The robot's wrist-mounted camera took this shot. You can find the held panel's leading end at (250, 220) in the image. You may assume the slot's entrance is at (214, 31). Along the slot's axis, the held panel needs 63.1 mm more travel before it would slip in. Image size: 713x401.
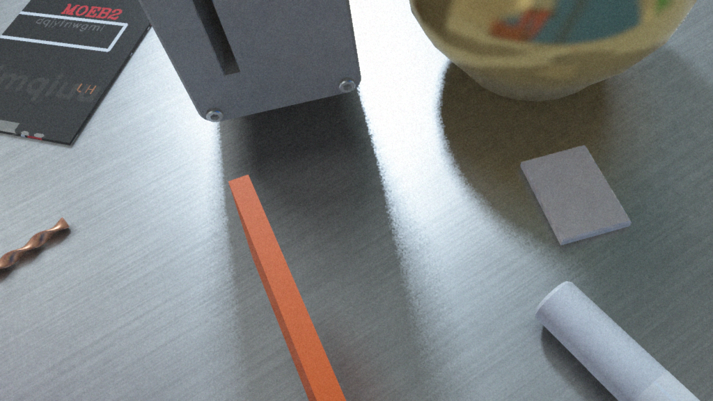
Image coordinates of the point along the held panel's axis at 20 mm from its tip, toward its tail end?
(278, 287)
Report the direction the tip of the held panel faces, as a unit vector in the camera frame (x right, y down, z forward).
[-0.41, -0.75, 0.52]
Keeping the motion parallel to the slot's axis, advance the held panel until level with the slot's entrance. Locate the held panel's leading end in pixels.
(232, 48)
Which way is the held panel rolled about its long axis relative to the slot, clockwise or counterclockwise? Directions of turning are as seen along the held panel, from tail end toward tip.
Clockwise
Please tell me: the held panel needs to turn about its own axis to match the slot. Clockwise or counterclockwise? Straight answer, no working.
Counterclockwise
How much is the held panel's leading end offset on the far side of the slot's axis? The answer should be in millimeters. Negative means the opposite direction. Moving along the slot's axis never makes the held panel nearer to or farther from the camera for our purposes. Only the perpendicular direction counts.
6.7
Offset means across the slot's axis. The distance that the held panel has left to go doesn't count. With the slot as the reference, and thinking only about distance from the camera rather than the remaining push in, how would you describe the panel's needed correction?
Closer to the camera
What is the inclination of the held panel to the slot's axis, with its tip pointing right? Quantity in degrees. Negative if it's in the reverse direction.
-13
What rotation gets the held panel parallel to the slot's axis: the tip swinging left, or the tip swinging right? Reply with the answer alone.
Right
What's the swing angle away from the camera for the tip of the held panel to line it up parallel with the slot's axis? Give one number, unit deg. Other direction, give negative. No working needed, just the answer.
-3
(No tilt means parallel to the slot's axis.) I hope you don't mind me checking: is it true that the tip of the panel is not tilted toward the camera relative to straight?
Yes
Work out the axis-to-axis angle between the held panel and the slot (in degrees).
14
